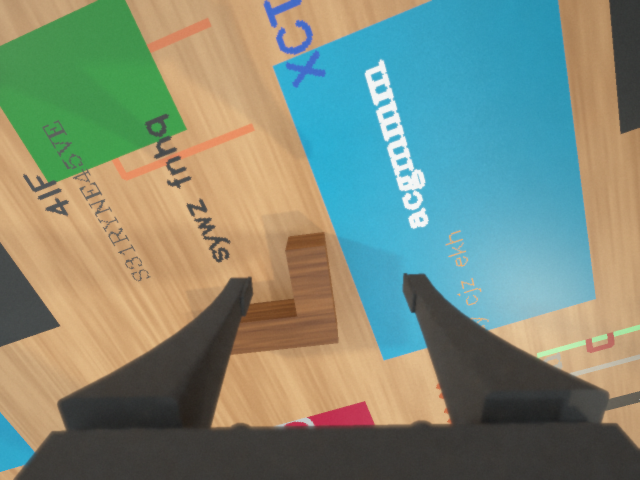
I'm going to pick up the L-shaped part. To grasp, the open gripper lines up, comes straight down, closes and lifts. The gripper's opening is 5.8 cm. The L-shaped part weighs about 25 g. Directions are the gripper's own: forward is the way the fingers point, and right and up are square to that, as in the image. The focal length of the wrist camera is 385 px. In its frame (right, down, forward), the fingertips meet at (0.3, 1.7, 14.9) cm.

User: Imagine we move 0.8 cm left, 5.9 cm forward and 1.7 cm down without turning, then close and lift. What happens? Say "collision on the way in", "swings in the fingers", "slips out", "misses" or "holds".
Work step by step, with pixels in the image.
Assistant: Open fingertips: (259, 261) and (365, 259)
Their height above the table: 0.4 cm
Way in: clear.
The fingers overlap it by 1.6 cm from their tips.
Width at the pads: 2.0 cm
Once gripped, the pads press on it about 5° from head-on.
Weight: about 25 g
Center of mass: (286, 307), 2.9 cm horizontally from the middle of where it's gripped
The pads can hold that.
Answer: holds

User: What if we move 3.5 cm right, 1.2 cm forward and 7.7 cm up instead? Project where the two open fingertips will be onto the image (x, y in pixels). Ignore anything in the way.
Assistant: (339, 65) and (510, 60)

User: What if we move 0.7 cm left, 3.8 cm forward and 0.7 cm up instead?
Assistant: (249, 233) and (372, 230)
